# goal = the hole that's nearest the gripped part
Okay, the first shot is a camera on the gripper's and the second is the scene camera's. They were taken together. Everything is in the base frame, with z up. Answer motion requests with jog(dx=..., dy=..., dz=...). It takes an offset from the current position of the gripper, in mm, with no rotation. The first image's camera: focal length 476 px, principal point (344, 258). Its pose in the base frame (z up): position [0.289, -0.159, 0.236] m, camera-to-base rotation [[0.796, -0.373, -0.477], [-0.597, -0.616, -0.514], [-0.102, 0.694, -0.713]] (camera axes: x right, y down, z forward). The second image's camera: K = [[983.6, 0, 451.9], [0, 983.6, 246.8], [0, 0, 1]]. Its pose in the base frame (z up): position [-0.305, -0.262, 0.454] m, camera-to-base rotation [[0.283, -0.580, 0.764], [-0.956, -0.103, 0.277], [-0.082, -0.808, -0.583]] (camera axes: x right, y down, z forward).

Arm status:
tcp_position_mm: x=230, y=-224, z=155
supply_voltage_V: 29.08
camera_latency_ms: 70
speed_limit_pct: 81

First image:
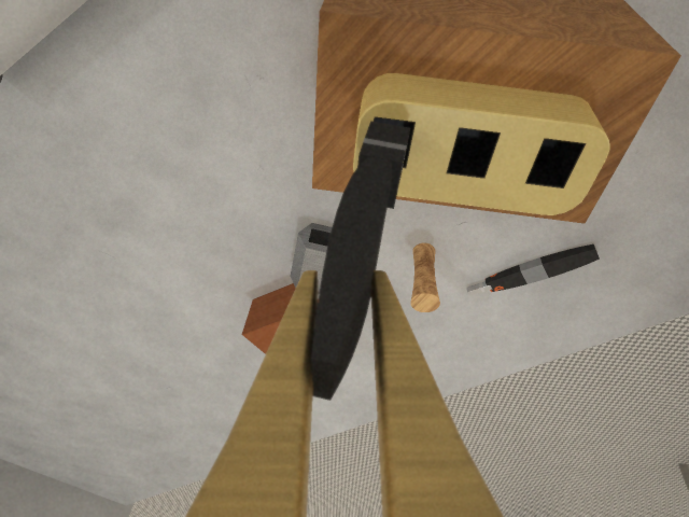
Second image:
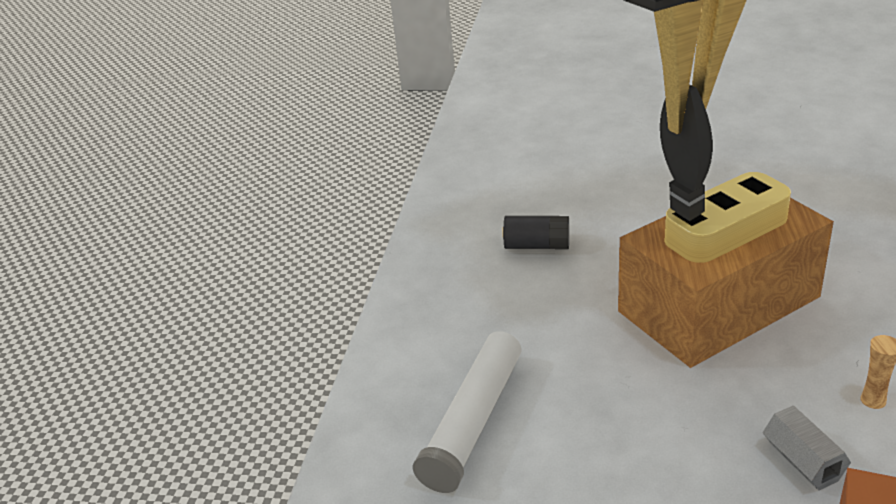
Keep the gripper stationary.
jog(dx=0, dy=0, dz=0)
